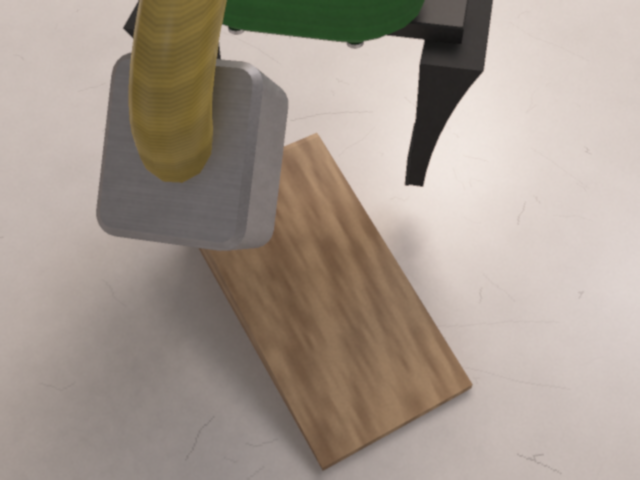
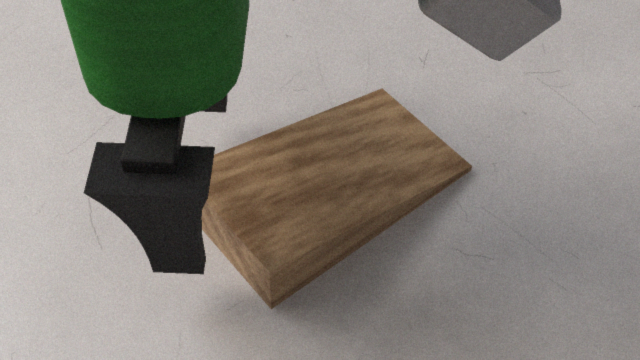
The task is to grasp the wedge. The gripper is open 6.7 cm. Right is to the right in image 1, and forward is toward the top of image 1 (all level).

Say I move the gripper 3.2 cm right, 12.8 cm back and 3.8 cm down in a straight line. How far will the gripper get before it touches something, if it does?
About 1.3 cm
